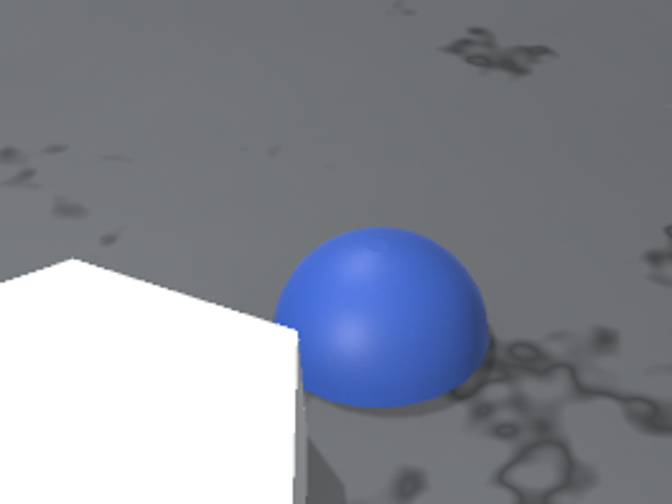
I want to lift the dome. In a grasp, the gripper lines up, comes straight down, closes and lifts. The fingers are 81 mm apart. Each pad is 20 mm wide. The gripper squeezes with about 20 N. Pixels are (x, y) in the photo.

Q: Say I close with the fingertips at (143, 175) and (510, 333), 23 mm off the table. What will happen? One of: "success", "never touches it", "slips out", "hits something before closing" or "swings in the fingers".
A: never touches it
